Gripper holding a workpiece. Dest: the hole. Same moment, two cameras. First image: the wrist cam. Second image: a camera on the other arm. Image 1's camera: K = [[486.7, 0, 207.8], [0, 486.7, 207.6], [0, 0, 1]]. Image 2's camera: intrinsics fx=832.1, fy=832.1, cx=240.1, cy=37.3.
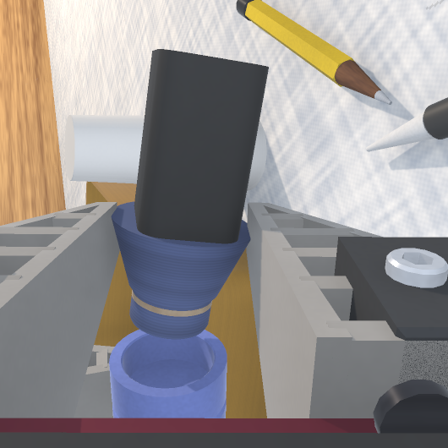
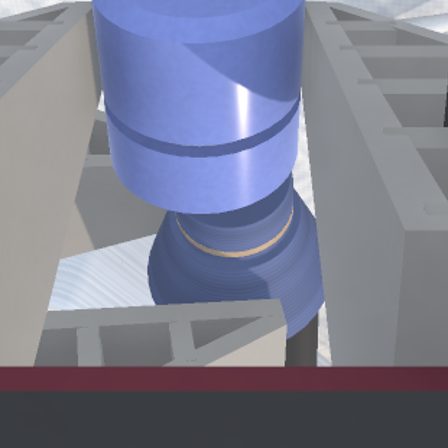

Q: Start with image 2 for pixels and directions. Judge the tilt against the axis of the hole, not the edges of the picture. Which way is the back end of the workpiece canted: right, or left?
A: It's canted right.

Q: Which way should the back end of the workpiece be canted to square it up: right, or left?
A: It should be canted left.

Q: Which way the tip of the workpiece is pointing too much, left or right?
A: It points too much to the left.

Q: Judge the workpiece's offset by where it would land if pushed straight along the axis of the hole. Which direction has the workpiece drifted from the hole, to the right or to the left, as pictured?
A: It has drifted to the right.

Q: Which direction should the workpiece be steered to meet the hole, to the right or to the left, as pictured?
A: It should be steered to the left.

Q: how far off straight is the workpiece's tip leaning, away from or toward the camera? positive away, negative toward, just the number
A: -9°

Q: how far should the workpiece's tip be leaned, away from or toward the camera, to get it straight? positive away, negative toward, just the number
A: +9°
